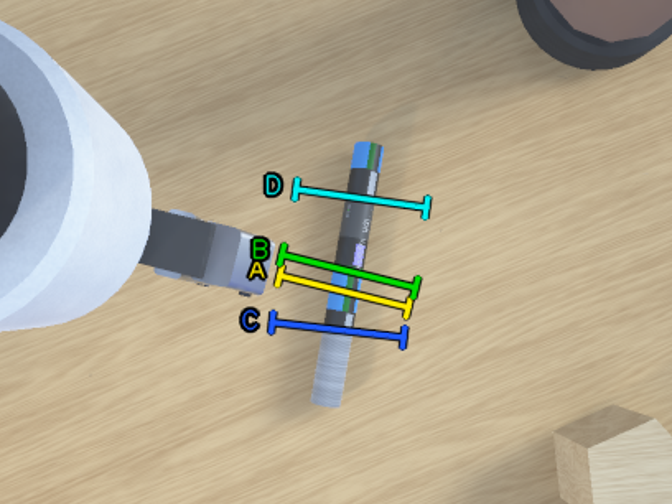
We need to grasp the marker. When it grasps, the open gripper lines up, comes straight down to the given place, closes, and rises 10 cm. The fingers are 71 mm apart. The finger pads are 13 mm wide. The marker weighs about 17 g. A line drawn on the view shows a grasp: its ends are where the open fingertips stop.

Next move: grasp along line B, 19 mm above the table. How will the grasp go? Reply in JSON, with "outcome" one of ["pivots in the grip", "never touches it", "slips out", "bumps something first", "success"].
{"outcome": "never touches it"}
